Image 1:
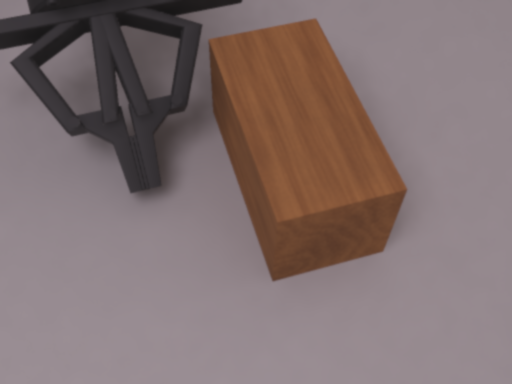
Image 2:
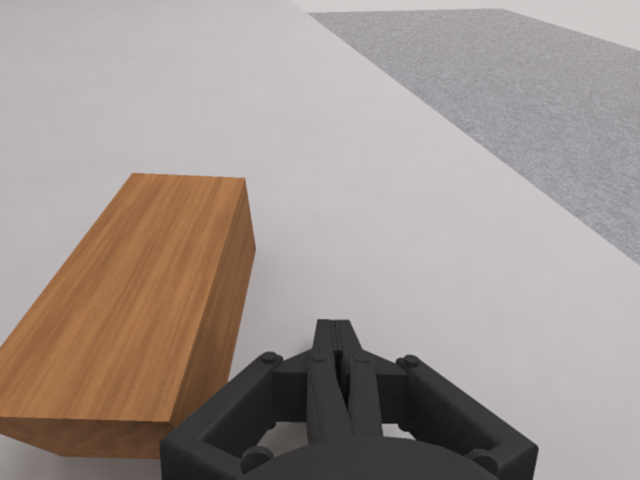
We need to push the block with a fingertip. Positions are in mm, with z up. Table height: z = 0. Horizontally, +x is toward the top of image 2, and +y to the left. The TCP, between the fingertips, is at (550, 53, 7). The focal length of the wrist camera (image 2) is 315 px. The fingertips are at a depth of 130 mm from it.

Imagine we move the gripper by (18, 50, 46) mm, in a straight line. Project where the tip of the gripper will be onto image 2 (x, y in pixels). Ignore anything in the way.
(195, 222)

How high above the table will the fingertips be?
53 mm

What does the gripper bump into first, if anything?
The block

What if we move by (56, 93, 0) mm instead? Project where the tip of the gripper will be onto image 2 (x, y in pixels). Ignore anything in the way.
(154, 234)
